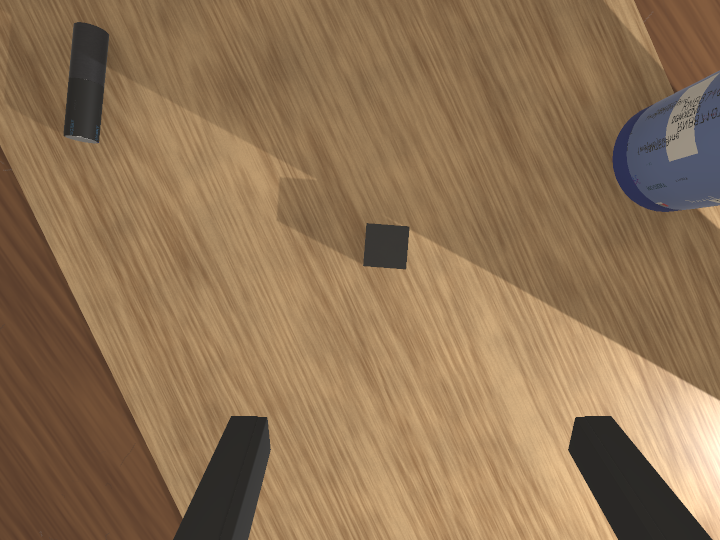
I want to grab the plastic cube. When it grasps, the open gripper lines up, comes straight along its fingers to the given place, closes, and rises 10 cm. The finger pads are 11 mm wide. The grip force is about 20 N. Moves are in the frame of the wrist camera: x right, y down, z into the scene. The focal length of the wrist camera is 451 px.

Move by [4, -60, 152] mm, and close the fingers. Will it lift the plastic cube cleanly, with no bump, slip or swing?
Yes

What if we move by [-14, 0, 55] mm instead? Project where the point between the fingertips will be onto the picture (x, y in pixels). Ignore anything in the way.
[364, 380]

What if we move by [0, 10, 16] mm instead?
[412, 446]

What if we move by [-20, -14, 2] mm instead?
[342, 378]
